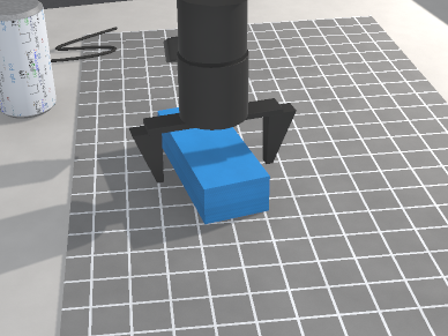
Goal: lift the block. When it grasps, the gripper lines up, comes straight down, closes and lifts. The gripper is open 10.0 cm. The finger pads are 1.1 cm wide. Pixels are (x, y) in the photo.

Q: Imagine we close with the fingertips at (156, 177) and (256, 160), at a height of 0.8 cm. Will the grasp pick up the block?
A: Yes
